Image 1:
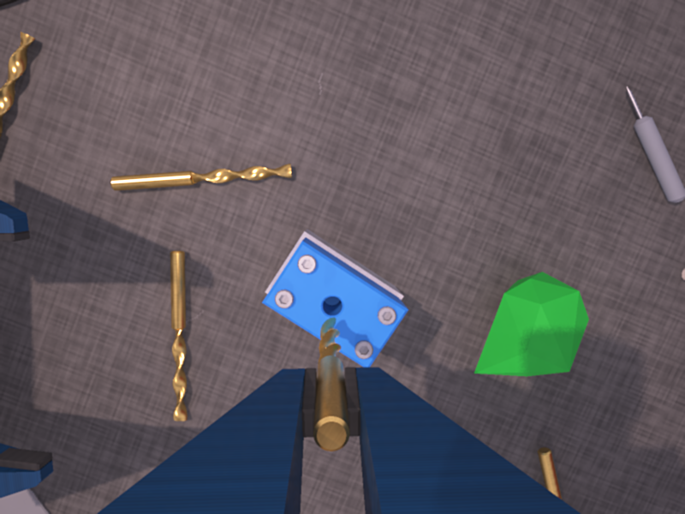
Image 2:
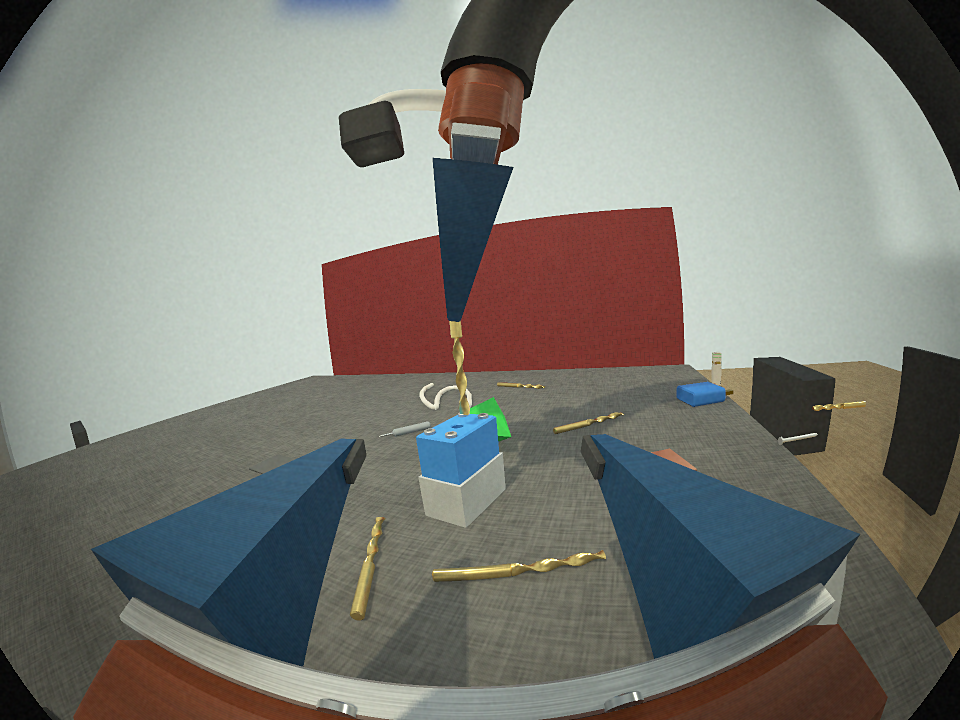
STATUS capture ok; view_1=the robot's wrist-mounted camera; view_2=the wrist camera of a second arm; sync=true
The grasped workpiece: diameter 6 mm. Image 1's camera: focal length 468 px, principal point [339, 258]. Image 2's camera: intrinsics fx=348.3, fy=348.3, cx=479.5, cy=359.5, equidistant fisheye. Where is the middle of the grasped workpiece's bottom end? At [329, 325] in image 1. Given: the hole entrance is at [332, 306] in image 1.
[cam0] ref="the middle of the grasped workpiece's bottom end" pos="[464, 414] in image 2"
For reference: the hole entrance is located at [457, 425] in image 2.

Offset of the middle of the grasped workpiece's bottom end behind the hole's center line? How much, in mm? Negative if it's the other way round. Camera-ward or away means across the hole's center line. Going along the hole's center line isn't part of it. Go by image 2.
-1.2
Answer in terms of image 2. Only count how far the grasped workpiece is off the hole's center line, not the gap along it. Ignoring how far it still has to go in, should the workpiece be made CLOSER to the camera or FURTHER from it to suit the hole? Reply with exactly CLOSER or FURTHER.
FURTHER
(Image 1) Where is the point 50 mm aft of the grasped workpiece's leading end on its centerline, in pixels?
[330, 380]
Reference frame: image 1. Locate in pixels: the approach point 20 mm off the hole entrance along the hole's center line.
[333, 320]
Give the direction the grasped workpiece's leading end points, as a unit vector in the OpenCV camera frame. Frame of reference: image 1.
[-0.02, -0.10, 0.99]
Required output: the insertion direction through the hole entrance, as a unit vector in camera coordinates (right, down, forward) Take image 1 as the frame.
[-0.02, -0.10, 0.99]
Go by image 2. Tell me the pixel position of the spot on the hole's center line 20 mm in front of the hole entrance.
[453, 390]
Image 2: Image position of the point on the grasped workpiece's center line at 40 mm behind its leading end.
[457, 340]
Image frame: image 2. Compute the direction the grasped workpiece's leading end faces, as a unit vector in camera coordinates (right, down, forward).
[0.09, 0.99, 0.14]
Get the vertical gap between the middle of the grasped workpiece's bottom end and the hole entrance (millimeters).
6.7 mm
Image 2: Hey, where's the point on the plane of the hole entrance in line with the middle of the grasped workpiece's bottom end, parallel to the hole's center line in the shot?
[466, 425]
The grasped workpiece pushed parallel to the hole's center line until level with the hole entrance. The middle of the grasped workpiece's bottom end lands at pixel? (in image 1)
[329, 320]
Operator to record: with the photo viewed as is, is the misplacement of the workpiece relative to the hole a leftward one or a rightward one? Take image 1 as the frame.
Leftward
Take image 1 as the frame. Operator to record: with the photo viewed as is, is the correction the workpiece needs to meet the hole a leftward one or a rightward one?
Rightward
